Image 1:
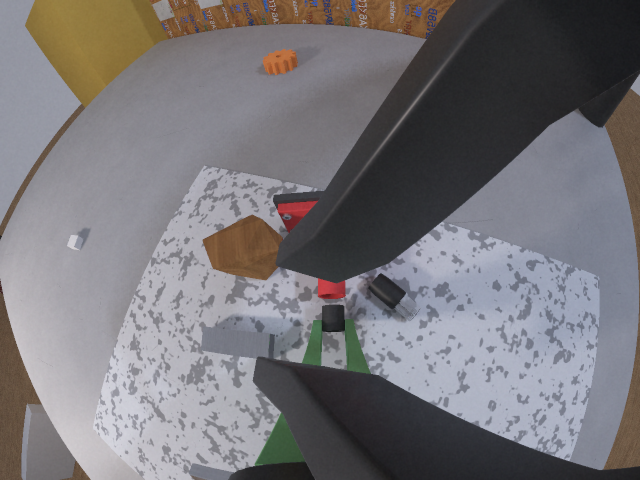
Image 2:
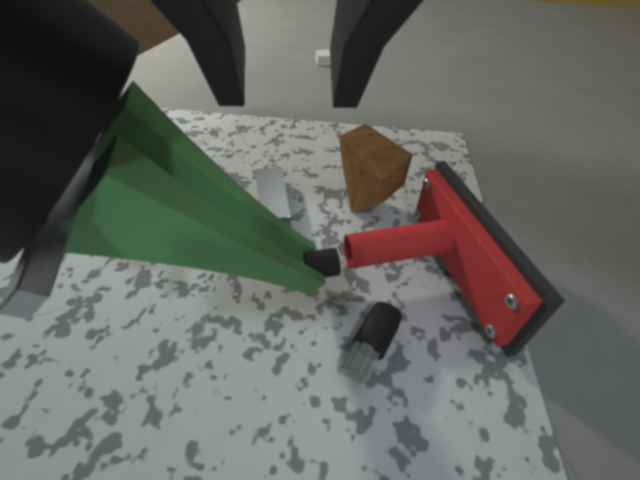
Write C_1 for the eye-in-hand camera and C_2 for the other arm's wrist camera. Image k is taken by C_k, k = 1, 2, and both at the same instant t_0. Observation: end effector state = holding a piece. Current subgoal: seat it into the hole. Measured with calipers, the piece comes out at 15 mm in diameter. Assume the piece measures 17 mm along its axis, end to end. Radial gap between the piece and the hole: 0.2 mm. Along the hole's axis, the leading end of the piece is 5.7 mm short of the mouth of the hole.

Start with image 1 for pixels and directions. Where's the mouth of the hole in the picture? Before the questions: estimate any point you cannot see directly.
(331, 296)

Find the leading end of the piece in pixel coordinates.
(333, 306)

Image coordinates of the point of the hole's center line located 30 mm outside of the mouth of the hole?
(332, 342)

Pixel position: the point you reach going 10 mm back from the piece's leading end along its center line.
(333, 321)

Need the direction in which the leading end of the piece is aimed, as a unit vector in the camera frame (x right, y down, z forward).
[-0.01, -0.91, 0.42]

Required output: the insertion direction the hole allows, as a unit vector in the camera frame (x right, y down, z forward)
[-0.01, -0.91, 0.42]

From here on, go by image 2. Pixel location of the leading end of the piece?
(337, 261)

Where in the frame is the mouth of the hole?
(348, 251)

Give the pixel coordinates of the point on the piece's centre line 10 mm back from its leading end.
(318, 264)

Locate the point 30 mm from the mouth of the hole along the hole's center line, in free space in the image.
(290, 260)

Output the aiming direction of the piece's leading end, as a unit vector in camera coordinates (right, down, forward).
[0.97, -0.14, 0.17]

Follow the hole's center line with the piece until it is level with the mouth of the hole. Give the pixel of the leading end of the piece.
(347, 259)

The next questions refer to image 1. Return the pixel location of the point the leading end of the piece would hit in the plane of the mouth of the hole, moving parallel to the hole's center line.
(332, 298)

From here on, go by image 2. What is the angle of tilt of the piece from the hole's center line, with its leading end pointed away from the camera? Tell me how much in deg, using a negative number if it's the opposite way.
0

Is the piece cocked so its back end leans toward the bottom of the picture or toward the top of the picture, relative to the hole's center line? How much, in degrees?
0 deg

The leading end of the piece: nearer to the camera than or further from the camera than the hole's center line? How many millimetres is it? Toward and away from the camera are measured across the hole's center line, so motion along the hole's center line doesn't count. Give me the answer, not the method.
4 mm further

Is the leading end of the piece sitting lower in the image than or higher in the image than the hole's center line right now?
Lower

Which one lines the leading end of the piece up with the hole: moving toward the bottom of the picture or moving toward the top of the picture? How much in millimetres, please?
4 mm up
